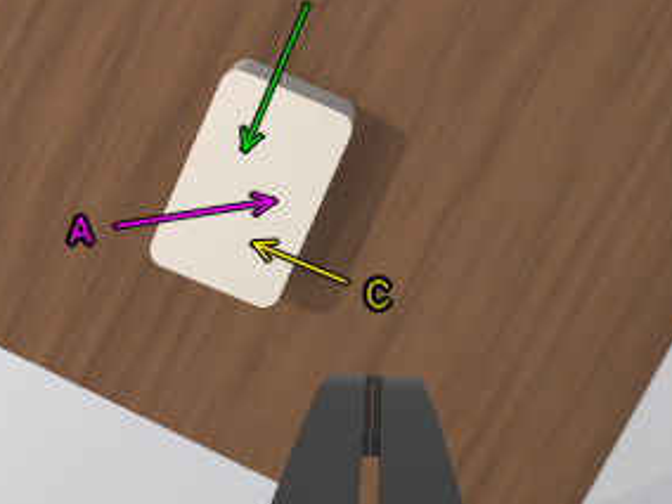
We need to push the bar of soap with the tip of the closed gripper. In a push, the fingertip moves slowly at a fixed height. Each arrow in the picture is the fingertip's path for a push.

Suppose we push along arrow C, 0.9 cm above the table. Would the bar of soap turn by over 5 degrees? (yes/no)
yes
